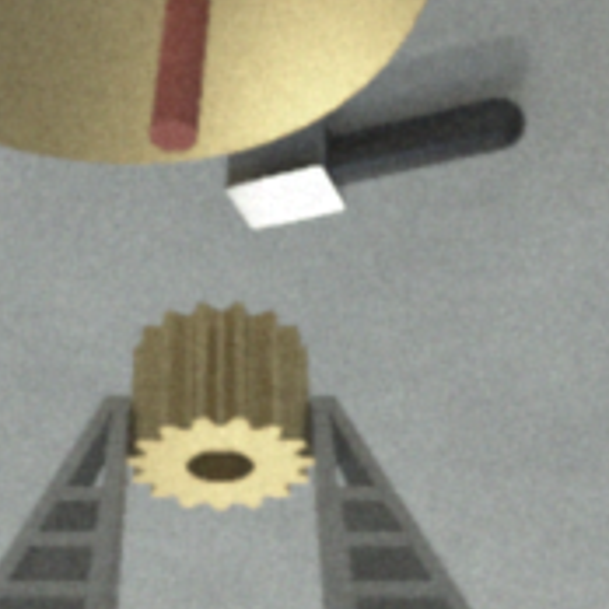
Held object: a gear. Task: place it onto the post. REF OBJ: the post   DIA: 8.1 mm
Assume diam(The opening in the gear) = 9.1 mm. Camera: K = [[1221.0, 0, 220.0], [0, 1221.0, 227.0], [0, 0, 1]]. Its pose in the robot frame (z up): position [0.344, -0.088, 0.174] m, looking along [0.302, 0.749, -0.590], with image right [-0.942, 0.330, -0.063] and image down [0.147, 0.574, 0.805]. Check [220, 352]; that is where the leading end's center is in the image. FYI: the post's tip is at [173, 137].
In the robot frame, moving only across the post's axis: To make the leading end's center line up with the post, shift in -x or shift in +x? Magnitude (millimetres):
11.6 mm +x
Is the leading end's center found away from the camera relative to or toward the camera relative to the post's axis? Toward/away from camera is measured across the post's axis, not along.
Toward
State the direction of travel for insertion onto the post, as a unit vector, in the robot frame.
[0.00, 0.00, -1.00]
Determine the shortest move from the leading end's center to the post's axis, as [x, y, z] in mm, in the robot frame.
[11.6, 1.5, 0.0]
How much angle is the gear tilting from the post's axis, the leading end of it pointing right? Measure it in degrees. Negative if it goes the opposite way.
-3
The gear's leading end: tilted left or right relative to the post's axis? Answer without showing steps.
Left
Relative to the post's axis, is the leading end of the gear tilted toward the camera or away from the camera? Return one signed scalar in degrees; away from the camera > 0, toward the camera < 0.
4
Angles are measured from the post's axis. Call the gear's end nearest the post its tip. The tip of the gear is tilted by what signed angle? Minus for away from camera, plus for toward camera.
-4°
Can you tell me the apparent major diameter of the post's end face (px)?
50
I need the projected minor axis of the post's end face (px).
32
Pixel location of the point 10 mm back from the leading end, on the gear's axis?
[220, 414]
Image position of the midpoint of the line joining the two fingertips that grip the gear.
[220, 409]
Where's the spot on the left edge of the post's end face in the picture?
[148, 134]
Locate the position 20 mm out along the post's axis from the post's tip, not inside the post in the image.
[162, 236]
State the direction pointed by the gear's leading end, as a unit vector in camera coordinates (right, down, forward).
[0.00, -0.77, 0.64]
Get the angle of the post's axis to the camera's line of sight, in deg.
50
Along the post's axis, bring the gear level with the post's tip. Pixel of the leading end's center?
[237, 119]
